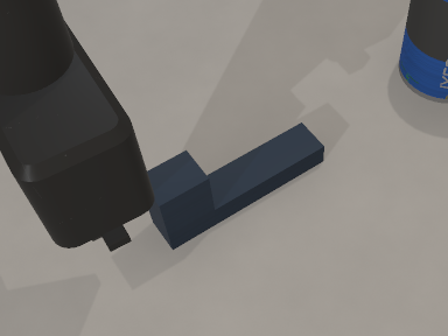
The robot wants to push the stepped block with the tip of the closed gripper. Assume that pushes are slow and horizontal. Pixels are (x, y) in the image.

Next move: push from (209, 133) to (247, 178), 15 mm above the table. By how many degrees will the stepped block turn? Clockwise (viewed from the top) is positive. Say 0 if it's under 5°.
23
